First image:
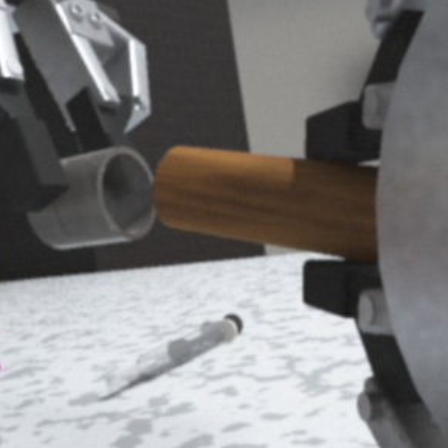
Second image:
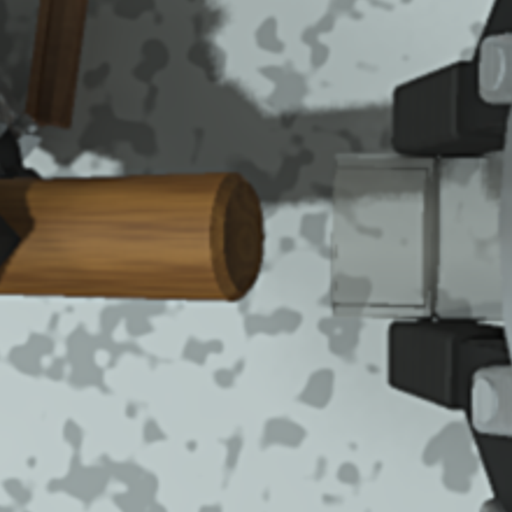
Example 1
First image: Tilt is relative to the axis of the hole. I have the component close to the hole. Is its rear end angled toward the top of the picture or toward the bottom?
Bottom
